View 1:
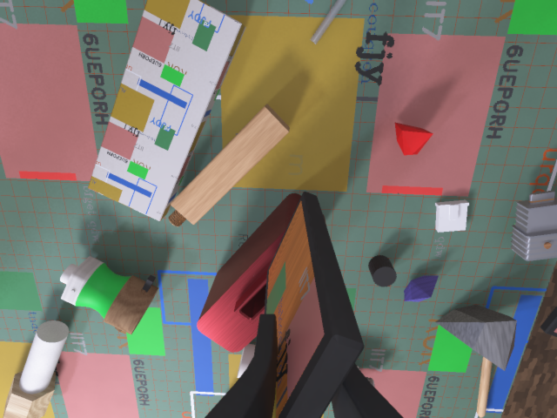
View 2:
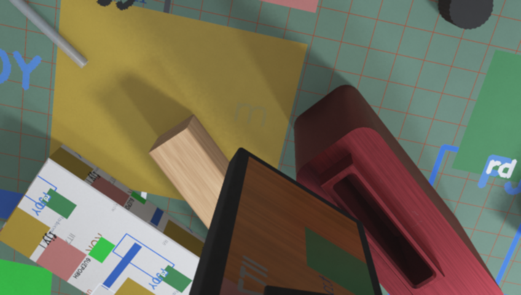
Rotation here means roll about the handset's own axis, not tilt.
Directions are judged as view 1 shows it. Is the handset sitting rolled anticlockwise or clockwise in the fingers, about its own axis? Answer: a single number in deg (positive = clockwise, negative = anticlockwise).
+25

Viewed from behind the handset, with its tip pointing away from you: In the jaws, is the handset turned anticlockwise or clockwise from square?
clockwise
